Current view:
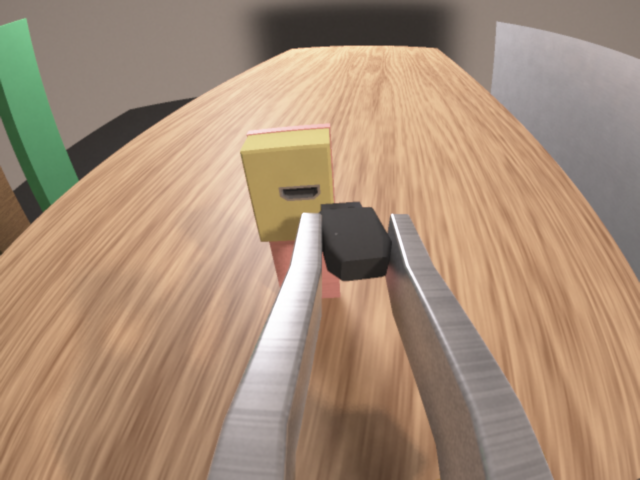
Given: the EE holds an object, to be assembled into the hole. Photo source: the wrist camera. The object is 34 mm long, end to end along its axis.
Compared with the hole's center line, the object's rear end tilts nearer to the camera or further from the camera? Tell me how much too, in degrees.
nearer, 4°
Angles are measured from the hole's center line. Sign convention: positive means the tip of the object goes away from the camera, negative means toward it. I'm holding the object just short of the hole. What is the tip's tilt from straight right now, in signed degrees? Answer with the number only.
4
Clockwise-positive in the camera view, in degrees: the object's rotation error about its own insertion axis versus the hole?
4°
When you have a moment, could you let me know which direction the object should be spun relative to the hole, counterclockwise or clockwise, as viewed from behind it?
Counterclockwise
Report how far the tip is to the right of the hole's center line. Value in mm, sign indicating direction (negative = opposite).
14.9
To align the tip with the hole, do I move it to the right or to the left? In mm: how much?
left, 14.9 mm
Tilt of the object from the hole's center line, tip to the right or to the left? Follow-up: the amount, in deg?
left, 9°
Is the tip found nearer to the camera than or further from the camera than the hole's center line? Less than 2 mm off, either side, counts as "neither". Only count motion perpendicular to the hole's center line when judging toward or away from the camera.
nearer
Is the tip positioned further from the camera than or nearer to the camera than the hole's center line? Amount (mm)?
nearer, 3.0 mm
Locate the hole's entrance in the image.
(299, 193)
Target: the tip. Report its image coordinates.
(339, 207)
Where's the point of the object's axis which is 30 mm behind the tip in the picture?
(361, 260)
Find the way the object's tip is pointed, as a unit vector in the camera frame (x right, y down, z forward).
[-0.15, -0.57, 0.81]
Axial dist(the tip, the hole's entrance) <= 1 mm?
no
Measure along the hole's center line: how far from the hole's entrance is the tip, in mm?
14.3 mm
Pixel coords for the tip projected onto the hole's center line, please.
(297, 213)
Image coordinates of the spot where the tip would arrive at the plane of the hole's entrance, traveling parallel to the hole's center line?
(338, 187)
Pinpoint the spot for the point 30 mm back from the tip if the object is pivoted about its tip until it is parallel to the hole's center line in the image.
(344, 267)
